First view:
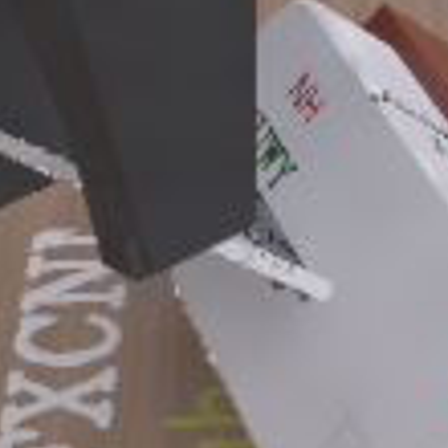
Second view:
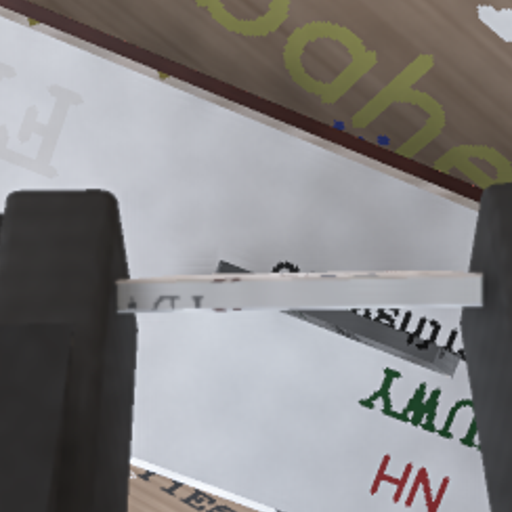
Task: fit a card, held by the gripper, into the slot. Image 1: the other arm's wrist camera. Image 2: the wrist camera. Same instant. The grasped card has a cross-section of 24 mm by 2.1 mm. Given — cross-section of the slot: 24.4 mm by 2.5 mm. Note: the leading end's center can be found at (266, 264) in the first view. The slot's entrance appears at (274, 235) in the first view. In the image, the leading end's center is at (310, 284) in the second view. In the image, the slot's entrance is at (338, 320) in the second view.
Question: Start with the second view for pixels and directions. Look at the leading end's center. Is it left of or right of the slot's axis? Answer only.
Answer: left
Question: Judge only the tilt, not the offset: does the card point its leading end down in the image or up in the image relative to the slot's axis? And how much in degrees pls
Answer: down, 1 deg
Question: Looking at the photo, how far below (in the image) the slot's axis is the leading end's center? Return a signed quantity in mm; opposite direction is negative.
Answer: -3.4
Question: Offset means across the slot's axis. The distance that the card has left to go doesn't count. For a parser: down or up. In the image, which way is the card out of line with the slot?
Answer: up
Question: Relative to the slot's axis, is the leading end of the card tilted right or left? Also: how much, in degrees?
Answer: right, 4 deg
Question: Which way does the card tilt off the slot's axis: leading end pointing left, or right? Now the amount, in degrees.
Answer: right, 4 deg
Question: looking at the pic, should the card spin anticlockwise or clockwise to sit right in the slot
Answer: clockwise
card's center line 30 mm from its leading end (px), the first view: (62, 169)
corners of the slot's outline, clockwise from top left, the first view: (247, 170), (317, 288), (303, 305), (234, 185)
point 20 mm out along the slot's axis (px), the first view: (140, 165)
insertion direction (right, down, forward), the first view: [0.64, 0.46, 0.62]
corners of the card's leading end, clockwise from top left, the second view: (180, 274), (441, 270), (441, 293), (181, 297)
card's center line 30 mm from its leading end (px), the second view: (299, 292)
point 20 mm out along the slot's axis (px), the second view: (354, 339)
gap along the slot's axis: 0.9 mm
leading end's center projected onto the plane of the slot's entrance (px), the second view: (310, 283)
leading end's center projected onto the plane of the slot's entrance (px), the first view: (272, 268)
